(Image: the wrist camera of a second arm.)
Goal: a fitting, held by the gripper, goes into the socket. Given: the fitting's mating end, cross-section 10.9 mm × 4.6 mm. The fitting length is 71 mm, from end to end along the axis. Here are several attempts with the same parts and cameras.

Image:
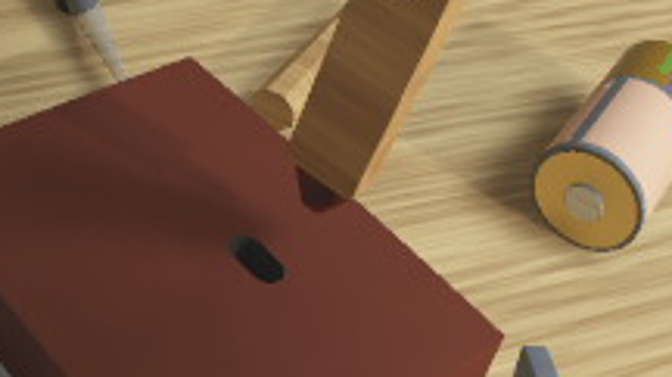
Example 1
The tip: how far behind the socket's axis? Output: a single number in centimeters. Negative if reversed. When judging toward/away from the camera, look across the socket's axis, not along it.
0.7

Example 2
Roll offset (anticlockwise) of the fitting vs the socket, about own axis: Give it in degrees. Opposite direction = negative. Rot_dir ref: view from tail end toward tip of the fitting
17

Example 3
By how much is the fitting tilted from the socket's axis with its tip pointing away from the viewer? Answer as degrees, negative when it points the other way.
4

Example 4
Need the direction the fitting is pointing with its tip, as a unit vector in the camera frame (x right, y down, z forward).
[-0.19, 0.56, 0.81]

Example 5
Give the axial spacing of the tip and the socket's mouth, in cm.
0.9

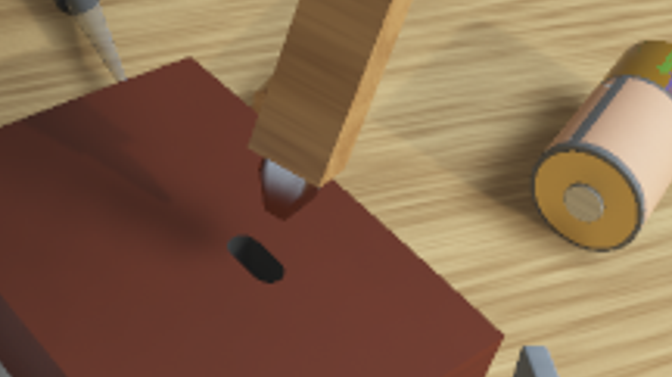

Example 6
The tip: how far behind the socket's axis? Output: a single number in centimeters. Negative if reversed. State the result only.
0.0

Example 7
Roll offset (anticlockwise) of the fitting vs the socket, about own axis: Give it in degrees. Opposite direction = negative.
18

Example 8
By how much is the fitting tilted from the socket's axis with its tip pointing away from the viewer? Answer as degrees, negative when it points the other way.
-12

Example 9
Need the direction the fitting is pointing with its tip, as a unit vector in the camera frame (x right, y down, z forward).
[-0.25, 0.76, 0.60]

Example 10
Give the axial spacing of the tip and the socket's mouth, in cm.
1.2

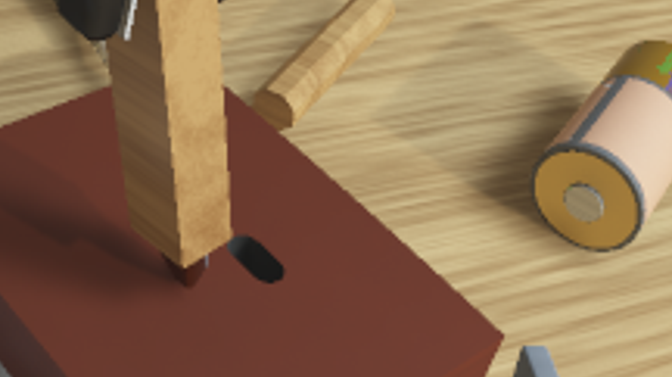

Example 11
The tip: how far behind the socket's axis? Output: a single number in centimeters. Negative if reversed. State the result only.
-0.9

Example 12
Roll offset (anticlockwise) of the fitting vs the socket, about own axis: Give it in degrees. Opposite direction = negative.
3

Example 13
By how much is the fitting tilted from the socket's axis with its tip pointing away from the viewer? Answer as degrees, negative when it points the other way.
0

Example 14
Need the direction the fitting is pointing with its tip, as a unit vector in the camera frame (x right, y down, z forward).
[0.09, 0.68, 0.73]

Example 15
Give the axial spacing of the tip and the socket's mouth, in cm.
0.0

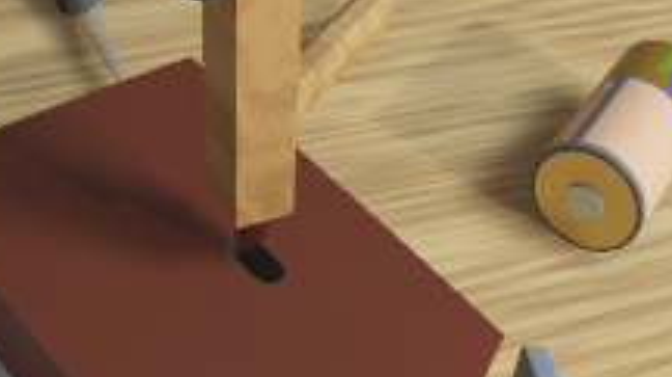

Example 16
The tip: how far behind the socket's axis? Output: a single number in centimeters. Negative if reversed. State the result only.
0.1

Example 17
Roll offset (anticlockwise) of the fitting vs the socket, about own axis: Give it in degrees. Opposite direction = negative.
-16

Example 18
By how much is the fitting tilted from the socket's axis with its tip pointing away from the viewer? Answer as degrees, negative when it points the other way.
-2

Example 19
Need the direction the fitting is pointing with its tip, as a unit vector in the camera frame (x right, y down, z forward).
[0.04, 0.70, 0.71]

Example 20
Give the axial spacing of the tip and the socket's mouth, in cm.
0.2

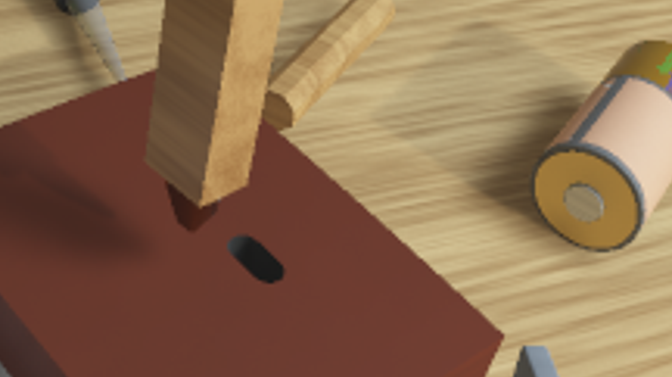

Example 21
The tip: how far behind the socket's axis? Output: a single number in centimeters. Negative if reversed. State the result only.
-0.3

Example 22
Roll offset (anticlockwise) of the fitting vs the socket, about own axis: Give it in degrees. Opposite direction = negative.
4

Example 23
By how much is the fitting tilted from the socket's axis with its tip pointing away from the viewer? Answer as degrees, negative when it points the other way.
-3

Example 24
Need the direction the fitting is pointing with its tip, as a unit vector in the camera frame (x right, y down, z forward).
[-0.10, 0.69, 0.72]

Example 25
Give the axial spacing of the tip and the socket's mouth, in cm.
0.8

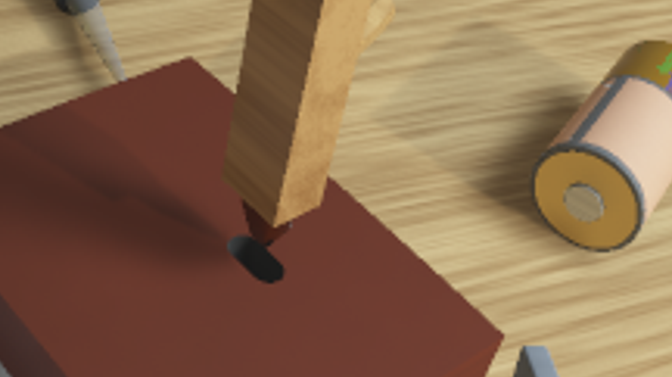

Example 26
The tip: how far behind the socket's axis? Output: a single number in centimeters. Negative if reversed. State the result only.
0.0

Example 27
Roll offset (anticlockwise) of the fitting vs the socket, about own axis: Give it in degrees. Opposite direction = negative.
0

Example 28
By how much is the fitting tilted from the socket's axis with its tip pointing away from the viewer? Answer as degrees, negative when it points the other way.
0

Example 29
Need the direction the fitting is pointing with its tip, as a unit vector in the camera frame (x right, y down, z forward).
[-0.09, 0.65, 0.76]

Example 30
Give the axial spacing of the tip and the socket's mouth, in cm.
0.5

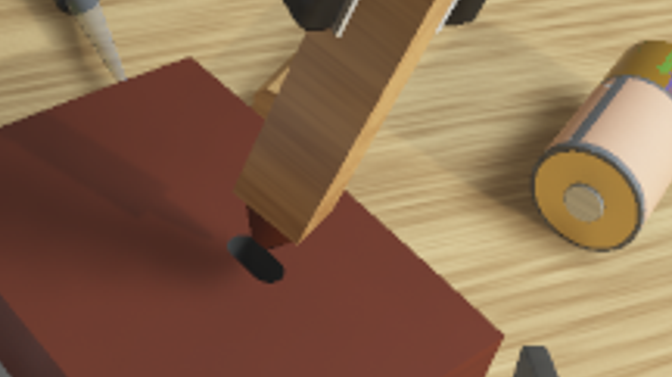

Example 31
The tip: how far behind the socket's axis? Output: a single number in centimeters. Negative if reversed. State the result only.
-0.2

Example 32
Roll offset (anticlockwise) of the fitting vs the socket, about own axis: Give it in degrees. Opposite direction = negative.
15

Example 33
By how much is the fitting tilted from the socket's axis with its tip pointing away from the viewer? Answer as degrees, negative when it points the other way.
7

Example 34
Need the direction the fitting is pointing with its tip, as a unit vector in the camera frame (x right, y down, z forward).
[-0.22, 0.51, 0.83]

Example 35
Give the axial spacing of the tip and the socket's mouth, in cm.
0.6

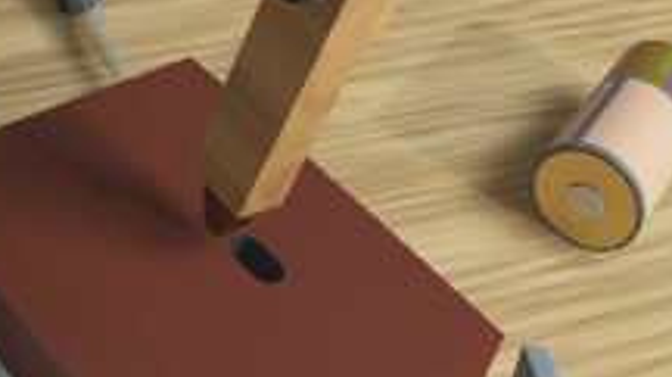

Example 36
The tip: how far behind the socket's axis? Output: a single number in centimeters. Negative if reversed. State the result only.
0.2

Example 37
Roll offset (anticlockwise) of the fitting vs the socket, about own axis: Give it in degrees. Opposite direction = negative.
0

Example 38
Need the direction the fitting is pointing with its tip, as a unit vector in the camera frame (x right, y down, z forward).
[-0.29, 0.62, 0.73]

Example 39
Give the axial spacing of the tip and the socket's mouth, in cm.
0.3
